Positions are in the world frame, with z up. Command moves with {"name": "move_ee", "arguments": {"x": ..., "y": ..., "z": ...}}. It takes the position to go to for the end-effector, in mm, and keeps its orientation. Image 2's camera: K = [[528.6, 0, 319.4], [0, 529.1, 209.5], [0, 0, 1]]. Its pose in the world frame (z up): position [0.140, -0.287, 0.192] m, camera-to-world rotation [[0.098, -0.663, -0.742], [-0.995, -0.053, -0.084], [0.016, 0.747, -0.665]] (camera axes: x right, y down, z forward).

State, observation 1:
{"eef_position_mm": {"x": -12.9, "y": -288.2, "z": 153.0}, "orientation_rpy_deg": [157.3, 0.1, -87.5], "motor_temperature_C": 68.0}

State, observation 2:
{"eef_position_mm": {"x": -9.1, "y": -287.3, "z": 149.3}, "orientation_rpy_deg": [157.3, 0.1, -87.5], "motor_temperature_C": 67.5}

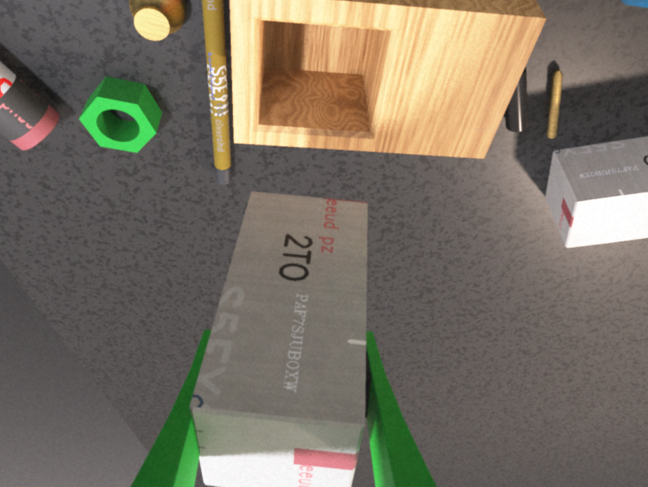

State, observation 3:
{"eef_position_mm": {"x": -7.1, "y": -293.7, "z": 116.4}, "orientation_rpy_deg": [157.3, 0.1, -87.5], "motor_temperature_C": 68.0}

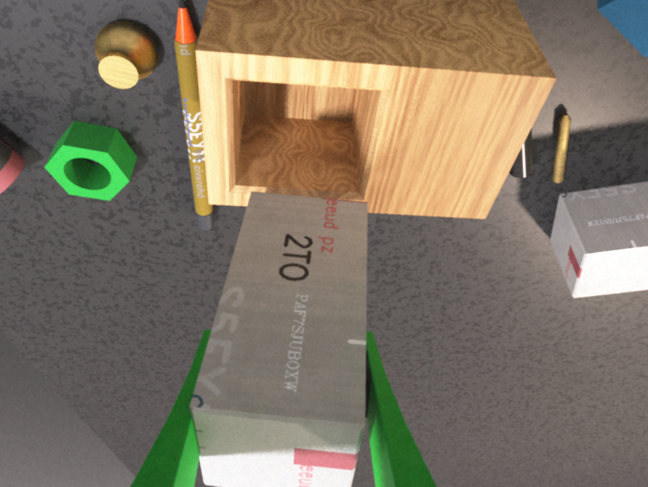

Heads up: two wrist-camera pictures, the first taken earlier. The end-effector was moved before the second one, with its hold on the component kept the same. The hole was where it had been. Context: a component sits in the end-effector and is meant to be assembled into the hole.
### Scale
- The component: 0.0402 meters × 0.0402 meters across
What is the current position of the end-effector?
{"x": -7.1, "y": -293.7, "z": 116.4}

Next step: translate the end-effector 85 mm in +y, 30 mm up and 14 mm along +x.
{"name": "move_ee", "arguments": {"x": 6.9, "y": -208.7, "z": 146.4}}
